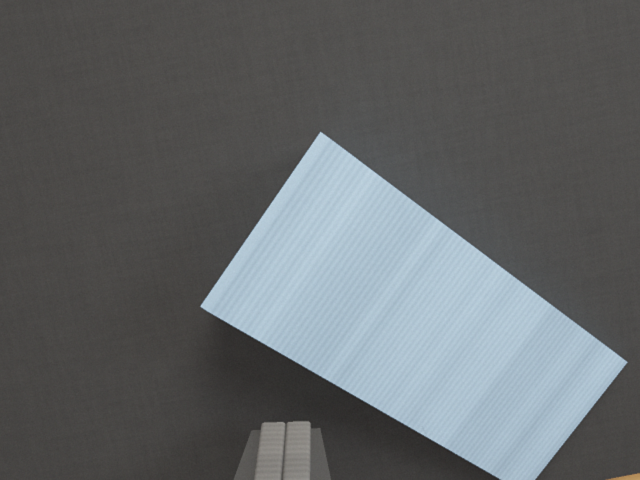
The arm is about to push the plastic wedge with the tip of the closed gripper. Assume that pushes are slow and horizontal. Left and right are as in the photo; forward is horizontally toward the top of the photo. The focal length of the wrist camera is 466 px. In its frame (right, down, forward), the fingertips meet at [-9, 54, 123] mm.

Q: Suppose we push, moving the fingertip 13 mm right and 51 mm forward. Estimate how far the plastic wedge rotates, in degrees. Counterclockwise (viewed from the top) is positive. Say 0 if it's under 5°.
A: -31

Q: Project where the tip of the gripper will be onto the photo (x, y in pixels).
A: [338, 255]

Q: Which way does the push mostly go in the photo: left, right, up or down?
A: up
